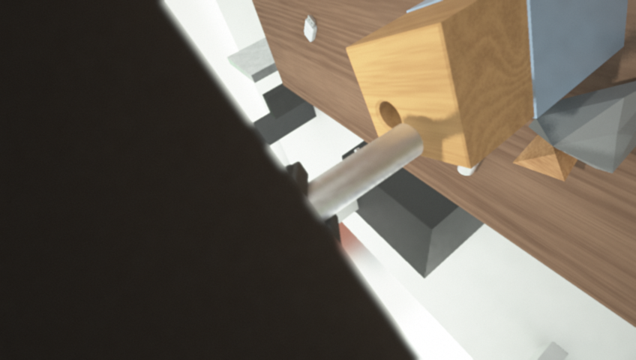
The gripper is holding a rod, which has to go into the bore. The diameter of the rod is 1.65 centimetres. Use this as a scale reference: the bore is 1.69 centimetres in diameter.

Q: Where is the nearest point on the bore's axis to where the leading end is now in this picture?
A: x=374, y=126
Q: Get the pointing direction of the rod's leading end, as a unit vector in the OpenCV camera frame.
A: [0.81, -0.52, 0.26]
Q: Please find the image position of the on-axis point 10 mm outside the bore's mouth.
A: x=374, y=126
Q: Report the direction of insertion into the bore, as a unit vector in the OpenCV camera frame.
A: [0.80, -0.55, 0.24]
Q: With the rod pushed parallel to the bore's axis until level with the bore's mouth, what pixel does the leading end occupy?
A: x=426, y=127
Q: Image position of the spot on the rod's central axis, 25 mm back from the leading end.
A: x=368, y=166
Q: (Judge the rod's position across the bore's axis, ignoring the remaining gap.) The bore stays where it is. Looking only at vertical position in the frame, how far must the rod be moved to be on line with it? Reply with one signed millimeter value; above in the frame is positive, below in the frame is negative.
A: +15.0 mm
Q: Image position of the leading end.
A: x=411, y=138
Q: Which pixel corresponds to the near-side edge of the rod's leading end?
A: x=419, y=133
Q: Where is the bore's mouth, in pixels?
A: x=388, y=116
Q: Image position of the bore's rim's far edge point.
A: x=381, y=122
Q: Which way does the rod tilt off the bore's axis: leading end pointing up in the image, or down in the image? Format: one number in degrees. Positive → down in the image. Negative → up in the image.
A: 2
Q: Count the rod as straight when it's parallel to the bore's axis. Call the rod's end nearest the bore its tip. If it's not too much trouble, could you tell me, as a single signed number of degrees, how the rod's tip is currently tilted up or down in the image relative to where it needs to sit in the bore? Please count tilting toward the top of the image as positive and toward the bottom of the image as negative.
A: -2°
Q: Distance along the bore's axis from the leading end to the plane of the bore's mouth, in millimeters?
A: 9.5 mm
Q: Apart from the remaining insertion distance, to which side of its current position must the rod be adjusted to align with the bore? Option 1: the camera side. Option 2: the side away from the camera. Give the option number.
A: 2
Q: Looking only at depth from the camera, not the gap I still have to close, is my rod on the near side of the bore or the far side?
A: It's on the near side.
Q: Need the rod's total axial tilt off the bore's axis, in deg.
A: 2
